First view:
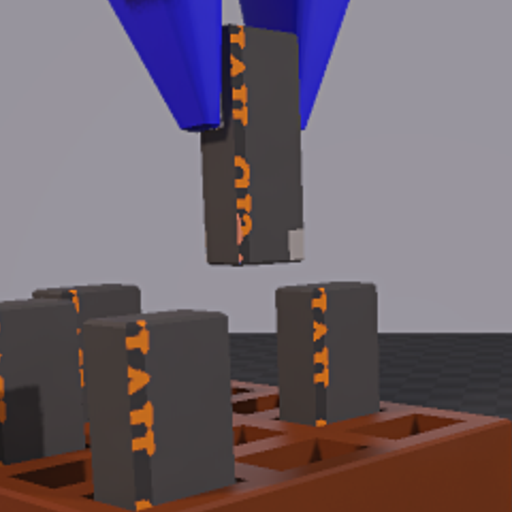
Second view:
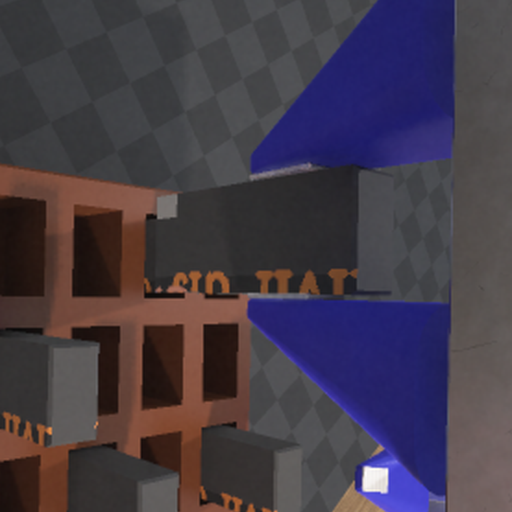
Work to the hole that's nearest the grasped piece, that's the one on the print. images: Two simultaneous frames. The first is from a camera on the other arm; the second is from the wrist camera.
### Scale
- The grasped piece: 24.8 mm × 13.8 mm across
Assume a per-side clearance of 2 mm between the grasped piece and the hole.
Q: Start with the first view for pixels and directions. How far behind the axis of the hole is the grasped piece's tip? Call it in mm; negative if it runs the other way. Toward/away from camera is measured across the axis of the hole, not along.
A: 0.6
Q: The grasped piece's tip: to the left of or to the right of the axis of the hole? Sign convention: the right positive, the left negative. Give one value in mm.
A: -0.4
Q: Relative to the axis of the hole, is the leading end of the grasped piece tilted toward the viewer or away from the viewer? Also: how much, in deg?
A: 0°
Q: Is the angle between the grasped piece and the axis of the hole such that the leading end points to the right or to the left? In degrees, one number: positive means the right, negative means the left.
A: 0
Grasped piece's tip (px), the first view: [256, 263]
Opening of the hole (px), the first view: [262, 403]
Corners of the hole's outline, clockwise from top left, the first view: [203, 407], [278, 393], [320, 399], [246, 415]
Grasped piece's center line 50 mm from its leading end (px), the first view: [249, 81]
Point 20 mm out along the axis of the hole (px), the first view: [260, 334]
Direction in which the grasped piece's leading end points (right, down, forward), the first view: [0.01, 0.99, 0.16]
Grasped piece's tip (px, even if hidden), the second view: [174, 246]
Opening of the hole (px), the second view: [98, 252]
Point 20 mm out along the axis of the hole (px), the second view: [134, 249]
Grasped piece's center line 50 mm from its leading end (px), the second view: [322, 235]
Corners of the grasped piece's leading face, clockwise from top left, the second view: [157, 201], [192, 206], [191, 289], [155, 288]
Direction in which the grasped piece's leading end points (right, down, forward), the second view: [-0.68, -0.01, 0.74]
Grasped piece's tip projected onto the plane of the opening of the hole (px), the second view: [96, 251]
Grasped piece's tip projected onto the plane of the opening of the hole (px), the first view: [261, 403]
